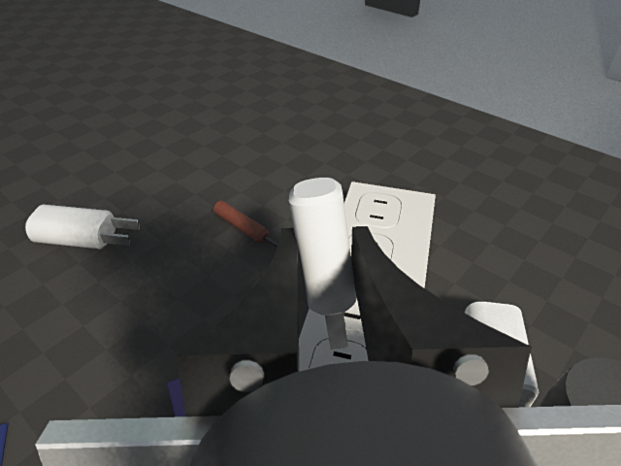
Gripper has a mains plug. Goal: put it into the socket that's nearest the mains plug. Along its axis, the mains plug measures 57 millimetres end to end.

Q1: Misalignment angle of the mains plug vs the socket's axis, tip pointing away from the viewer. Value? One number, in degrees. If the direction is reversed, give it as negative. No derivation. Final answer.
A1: -18

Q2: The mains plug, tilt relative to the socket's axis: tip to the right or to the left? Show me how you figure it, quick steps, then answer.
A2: Tip at (338, 336)
50 mm back along its center line: (317, 209)
If it were straight, that would be at (345, 235)
The difference has a component of 30.7 px to the left
At about 3.28 px/mm, that's 30.7 / 3.28 = 9.4 mm
Its tail end leans asin(9.4 / 50) = 11° that way, so its tip points to the right
=> Right

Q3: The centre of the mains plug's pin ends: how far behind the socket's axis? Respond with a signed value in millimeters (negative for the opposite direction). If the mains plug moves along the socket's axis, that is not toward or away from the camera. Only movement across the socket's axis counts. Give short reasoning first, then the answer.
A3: Tip at (338, 336), socket at (338, 369)
Gap along the axis ≈ 12.1 mm
Pushed straight in, it lands at (337, 355)
Its miss has a component of 13.8 px away from the viewer
Scale that way ≈ 2.32 px/mm
Offset = 13.8 / 2.32 = 5.9 mm
=> +5.9

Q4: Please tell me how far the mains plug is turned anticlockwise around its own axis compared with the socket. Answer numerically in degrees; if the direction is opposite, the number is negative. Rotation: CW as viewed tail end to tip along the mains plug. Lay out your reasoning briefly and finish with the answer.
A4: Across its tip, its midline runs from (329, 338) to (346, 335)
Matched to the socket, that would run from (330, 336) to (346, 337)
So it's rolled about 17° anticlockwise
=> +17

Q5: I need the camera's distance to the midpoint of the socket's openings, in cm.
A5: 18.2 cm

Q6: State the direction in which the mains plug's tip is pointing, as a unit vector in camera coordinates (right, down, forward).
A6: [0.16, 0.90, 0.41]

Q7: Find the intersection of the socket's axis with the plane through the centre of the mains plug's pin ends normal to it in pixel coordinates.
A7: (340, 351)

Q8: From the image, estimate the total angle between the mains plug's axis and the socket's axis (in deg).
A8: 21 deg
